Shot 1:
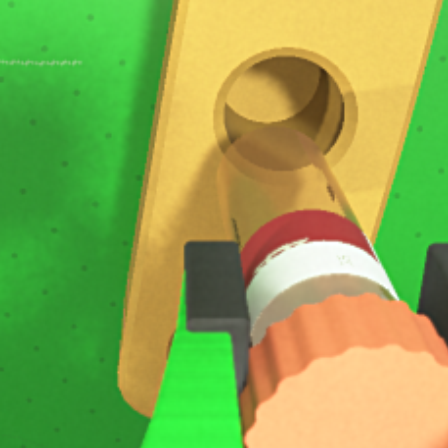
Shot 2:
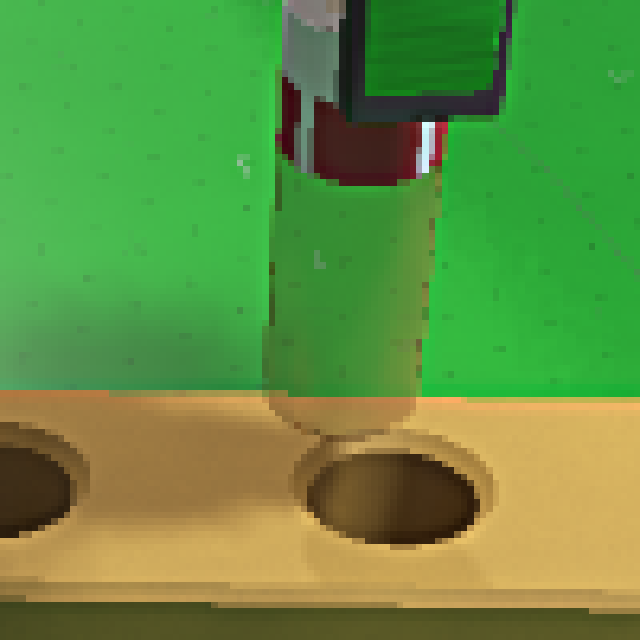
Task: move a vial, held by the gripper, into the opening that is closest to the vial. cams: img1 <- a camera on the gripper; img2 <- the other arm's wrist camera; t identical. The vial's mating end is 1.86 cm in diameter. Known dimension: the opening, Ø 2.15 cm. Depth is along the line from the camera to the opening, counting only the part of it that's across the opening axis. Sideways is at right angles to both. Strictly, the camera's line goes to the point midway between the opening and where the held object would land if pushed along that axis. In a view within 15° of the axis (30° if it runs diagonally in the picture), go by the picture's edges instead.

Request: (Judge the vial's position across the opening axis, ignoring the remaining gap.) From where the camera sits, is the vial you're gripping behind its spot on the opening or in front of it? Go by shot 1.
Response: Behind
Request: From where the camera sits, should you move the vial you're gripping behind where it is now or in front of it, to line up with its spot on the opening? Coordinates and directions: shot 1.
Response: In front
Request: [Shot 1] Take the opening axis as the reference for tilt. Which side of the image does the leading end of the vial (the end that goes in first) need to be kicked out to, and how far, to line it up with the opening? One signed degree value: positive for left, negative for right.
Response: -2°
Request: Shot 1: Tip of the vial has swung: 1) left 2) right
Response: 1
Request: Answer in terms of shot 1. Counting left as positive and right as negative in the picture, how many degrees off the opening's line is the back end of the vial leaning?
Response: -2°
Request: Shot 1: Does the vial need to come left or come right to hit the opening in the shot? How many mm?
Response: Right, 5.5 mm
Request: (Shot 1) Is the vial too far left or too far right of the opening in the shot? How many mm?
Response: Left, 5.5 mm
